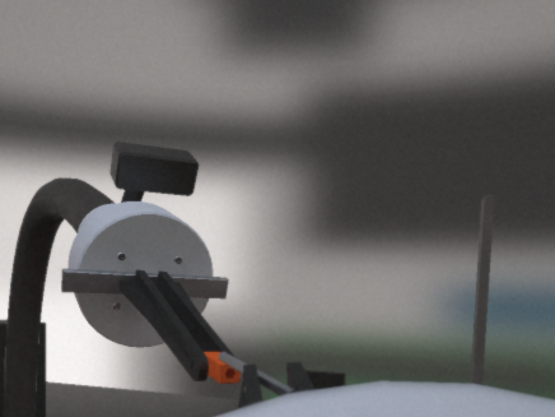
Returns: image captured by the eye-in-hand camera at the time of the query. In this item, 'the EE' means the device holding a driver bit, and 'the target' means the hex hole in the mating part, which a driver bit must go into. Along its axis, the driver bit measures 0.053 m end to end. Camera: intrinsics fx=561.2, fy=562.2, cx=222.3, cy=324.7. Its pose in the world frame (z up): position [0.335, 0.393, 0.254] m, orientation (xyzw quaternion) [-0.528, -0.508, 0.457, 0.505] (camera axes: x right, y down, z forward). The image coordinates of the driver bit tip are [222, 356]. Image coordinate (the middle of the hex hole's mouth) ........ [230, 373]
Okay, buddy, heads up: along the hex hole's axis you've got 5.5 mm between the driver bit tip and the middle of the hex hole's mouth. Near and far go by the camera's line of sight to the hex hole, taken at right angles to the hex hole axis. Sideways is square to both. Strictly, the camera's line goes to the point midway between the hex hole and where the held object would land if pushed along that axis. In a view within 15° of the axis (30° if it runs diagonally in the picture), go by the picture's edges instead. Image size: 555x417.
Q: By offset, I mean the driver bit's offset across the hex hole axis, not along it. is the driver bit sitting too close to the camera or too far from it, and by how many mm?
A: too close to the camera, 9 mm
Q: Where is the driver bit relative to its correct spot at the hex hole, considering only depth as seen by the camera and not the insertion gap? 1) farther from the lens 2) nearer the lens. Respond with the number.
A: 2
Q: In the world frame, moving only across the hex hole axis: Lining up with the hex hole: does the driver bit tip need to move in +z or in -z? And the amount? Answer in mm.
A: 8 mm -z
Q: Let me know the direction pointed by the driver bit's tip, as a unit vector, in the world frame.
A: [-0.95, -0.31, 0.08]
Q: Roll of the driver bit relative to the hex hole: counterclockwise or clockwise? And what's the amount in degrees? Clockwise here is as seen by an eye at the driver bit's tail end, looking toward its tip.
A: Can't tell exactly from this view: probably between 12° counterclockwise and 46° counterclockwise. A closer look or another angle would help.
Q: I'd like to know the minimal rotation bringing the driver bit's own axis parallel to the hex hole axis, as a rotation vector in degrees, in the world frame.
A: [0, 0, 0]
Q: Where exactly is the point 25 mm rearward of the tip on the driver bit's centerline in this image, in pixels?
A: [250, 372]
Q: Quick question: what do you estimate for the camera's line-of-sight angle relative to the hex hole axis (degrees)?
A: 27
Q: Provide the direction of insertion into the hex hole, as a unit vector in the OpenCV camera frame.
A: [-0.37, -0.16, 0.92]
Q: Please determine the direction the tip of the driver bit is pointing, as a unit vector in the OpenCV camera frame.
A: [-0.37, -0.16, 0.92]
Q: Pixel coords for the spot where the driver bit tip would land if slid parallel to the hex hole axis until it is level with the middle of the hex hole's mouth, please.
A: [216, 353]
